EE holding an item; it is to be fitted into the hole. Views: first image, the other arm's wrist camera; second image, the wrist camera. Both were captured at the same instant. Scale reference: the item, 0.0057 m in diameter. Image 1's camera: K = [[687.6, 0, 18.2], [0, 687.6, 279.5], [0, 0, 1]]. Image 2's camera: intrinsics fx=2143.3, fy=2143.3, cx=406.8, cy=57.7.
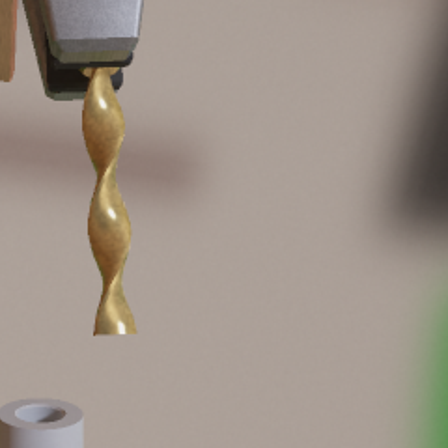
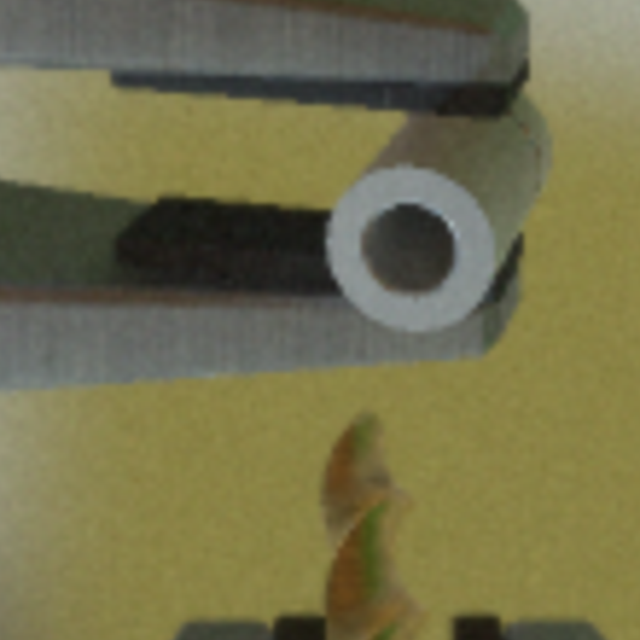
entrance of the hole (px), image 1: x=40, y=413
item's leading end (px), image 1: x=115, y=334
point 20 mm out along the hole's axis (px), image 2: x=331, y=365
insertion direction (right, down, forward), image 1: [0.00, 0.98, 0.18]
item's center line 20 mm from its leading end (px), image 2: x=375, y=601
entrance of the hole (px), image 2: x=410, y=249
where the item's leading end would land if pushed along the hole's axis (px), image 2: x=404, y=385
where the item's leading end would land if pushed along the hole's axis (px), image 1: x=113, y=413
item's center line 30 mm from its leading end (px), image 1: x=102, y=110
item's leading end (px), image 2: x=365, y=453
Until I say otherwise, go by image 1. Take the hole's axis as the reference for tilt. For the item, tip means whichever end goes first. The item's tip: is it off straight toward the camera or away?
Toward, by 15.4°.
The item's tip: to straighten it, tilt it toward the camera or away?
Away, by 15.4°.
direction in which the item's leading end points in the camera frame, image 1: [0.05, 0.99, -0.09]
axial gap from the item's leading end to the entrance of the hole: 11 mm
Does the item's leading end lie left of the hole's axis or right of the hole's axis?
right
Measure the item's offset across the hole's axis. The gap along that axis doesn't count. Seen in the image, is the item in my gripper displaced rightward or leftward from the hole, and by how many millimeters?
Rightward, 10 mm
